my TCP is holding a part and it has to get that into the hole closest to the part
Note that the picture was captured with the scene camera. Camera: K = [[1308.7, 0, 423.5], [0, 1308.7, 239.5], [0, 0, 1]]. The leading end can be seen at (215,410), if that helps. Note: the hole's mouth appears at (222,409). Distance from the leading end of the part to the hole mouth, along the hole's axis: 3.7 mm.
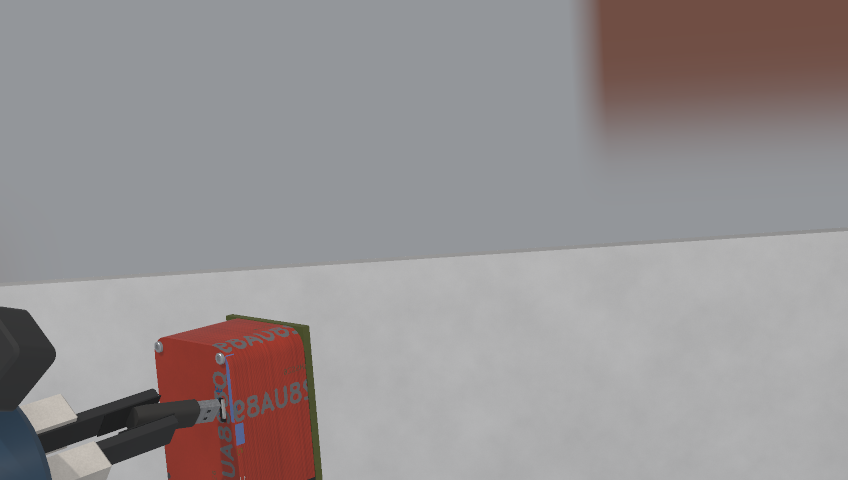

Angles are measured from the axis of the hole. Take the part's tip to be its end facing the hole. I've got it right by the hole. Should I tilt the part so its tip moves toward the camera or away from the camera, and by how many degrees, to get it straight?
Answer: Tip away from the camera, 4°
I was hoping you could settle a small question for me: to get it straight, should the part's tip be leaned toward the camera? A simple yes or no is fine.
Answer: No
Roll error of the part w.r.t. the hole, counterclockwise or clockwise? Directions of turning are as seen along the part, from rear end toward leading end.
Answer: Clockwise
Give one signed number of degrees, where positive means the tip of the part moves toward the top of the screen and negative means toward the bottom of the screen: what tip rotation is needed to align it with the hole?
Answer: 9
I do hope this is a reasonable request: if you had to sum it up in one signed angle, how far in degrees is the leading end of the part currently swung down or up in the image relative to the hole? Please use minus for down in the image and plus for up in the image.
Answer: -9°
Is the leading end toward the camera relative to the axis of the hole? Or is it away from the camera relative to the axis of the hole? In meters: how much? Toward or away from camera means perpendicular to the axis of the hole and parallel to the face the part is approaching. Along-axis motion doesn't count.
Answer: 0.000 m
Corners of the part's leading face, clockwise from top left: (217,398), (221,405), (213,421), (209,414)
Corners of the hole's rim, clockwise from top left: (218,397), (224,398), (226,422), (220,421)
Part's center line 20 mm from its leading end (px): (179,414)
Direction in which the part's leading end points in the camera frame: [0.77, -0.03, 0.64]
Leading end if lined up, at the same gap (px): (216,411)
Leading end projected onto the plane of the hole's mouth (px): (221,408)
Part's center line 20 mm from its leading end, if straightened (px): (181,420)
